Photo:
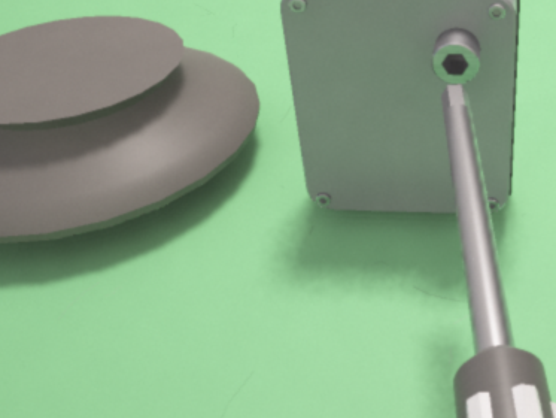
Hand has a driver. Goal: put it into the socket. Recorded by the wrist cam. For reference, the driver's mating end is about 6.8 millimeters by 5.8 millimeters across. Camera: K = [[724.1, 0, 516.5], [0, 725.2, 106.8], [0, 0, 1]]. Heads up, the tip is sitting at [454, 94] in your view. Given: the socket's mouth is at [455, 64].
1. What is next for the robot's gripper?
Tilt the driver's tail end 9° left, pivoting on its tip. Move the driver 0.9 mm left and 0.8 mm toward the camera. Then slide it straight in.
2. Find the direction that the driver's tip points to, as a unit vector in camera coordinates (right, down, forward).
[-0.15, -0.54, 0.83]
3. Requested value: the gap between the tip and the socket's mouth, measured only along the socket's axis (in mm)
13.7 mm
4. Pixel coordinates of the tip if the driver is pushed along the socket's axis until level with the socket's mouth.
[458, 67]
